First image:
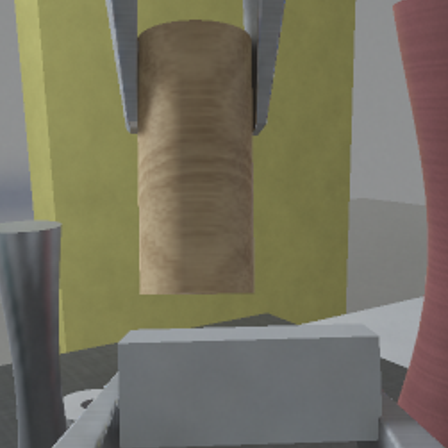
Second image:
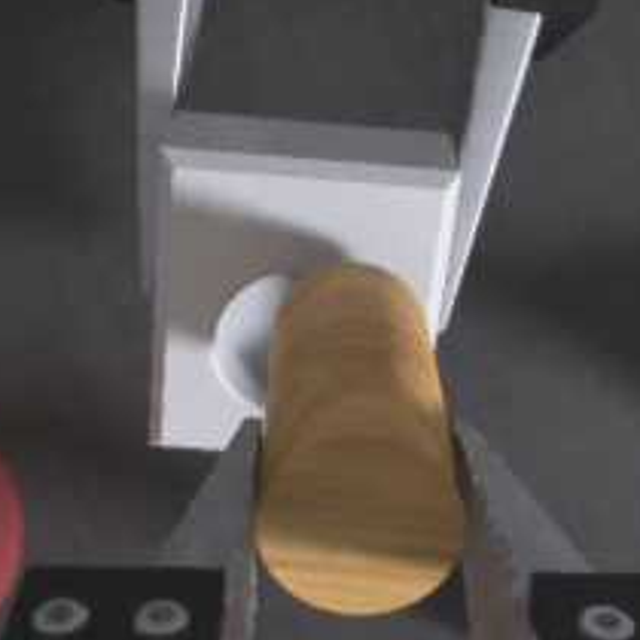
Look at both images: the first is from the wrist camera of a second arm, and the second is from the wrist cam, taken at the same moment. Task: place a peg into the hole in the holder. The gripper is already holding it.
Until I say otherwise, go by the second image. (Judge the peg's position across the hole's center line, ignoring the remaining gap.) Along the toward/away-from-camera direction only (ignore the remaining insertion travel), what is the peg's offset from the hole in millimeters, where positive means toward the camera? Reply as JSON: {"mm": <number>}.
{"mm": 7}
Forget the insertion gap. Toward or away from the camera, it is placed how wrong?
Too much toward the camera
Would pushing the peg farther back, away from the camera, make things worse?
No
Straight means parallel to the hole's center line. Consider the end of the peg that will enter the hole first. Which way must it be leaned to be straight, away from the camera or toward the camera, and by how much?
Toward the camera, 3°
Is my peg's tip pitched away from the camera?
Yes.
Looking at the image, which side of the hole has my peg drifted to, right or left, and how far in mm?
Right, 9 mm
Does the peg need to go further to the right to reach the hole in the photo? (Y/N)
N
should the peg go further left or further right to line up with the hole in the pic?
further left
